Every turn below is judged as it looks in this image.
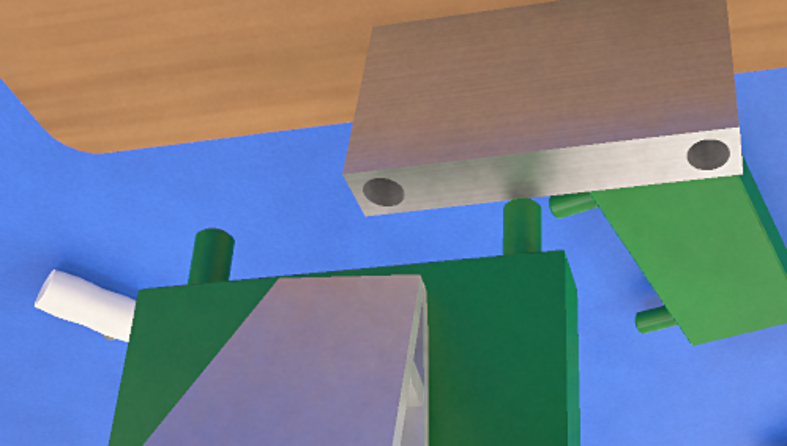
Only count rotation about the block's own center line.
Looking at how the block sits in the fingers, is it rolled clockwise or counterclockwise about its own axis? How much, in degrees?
5 deg counterclockwise

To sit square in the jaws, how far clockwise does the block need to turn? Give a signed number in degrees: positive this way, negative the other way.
5
